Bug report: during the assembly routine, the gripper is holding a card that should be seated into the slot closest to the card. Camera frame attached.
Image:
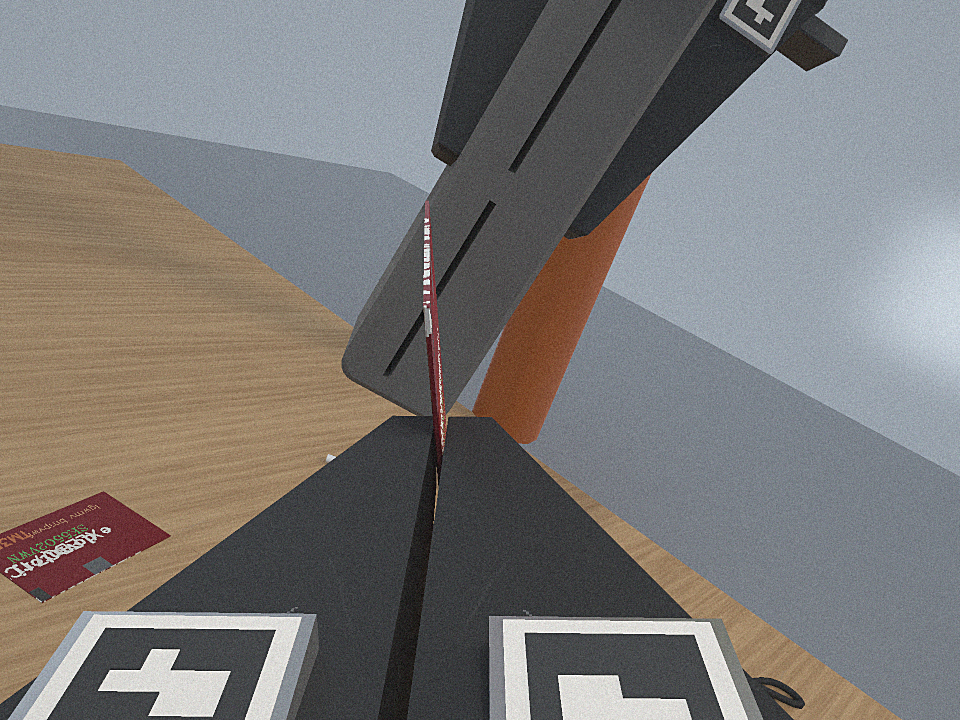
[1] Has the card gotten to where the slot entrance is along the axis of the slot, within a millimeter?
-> No
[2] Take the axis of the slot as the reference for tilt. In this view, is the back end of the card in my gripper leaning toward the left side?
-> No
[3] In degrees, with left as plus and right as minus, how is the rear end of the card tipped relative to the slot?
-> -1.9°
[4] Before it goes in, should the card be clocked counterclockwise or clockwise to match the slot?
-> clockwise
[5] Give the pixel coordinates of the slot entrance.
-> (437, 292)
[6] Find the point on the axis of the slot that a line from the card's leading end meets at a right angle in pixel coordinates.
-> (435, 314)
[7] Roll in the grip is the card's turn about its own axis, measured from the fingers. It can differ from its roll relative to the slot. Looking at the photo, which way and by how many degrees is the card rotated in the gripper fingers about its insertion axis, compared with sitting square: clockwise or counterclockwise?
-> counterclockwise, 4.0°
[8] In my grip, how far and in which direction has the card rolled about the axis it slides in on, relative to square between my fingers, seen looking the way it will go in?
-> 4.0° counterclockwise
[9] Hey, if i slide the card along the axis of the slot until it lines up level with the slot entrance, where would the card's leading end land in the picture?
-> (437, 292)
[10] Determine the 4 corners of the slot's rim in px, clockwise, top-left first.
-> (488, 201), (495, 205), (389, 377), (383, 374)
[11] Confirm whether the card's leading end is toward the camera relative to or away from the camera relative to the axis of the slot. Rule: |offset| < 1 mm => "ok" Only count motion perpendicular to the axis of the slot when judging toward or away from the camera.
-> ok
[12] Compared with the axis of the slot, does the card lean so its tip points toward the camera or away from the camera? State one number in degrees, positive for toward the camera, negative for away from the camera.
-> -1.0
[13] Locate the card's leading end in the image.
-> (435, 314)
